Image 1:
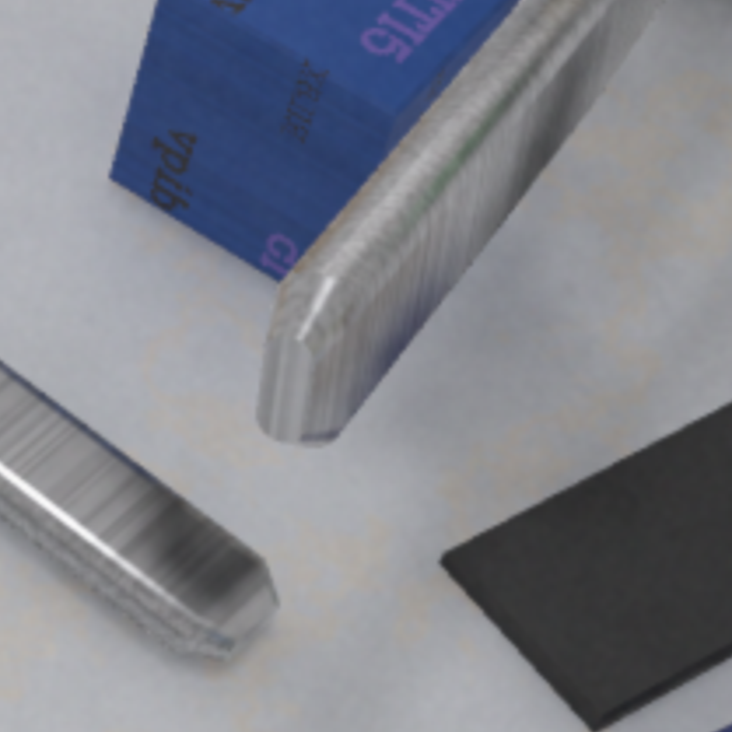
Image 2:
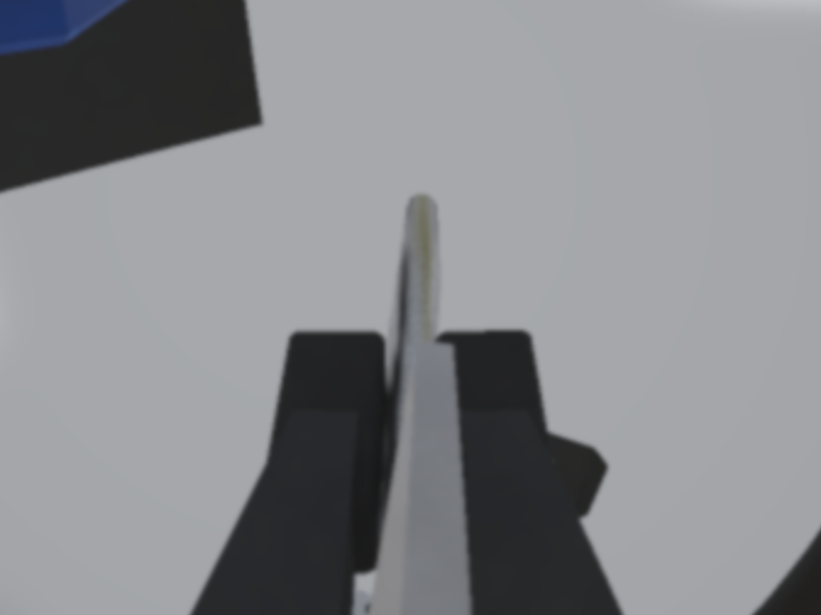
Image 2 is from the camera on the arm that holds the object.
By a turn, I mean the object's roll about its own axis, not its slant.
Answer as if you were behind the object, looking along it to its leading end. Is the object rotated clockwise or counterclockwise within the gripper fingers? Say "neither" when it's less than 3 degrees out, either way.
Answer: clockwise
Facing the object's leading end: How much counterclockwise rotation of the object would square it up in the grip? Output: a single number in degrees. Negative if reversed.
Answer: -8
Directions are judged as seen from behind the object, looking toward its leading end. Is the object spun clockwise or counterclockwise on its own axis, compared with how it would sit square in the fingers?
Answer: clockwise
